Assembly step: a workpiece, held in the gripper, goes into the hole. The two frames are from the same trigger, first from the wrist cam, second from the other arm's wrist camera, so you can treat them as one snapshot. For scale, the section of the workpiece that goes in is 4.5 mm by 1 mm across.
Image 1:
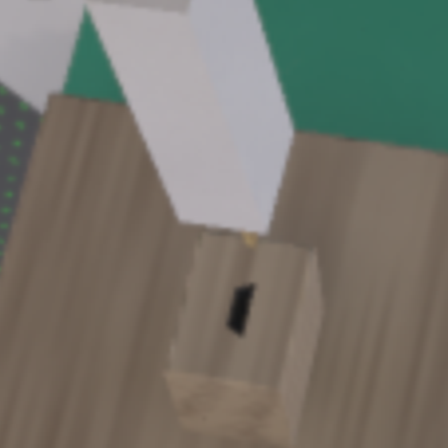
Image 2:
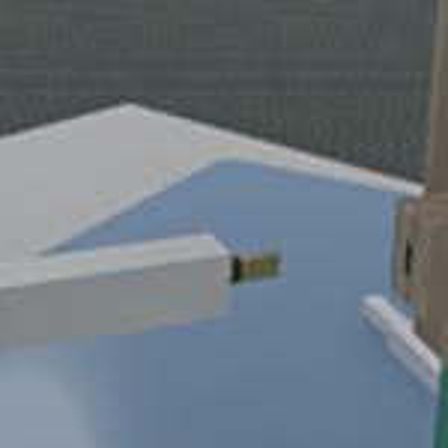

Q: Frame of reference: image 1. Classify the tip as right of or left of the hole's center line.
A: Right
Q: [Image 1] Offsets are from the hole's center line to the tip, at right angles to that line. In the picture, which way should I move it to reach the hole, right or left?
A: left
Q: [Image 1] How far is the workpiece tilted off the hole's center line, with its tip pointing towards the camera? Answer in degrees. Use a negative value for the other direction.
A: 1.6
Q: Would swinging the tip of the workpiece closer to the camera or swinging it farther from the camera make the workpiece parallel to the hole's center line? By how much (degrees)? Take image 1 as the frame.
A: Farther, 1.6°
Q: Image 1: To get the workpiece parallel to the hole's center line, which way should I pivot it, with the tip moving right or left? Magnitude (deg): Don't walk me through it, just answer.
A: Left, 4.2°
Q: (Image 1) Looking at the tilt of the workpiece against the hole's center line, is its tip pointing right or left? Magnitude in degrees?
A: Right, 4.2°
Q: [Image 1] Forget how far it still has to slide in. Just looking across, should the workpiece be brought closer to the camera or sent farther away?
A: farther away
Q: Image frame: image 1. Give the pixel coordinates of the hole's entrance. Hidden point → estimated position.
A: (240, 308)
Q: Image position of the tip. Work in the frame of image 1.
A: (255, 226)
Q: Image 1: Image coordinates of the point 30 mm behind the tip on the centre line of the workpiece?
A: (191, 53)
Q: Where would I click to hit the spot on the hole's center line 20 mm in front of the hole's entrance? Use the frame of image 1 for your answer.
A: (219, 218)
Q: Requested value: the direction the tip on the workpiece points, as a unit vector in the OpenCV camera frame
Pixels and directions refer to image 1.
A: [0.14, 0.37, 0.92]
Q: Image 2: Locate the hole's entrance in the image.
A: (408, 259)
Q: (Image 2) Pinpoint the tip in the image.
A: (278, 264)
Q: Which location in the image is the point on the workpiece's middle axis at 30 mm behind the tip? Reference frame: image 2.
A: (83, 295)
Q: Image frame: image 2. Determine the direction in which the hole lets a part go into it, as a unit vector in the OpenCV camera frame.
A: [0.95, -0.09, 0.30]
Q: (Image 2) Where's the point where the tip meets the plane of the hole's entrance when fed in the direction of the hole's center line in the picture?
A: (398, 249)
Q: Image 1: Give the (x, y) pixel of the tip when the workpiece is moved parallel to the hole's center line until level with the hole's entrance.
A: (273, 315)
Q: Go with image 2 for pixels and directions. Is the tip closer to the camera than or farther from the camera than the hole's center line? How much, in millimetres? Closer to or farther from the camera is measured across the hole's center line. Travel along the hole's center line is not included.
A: Farther, 2.9 mm
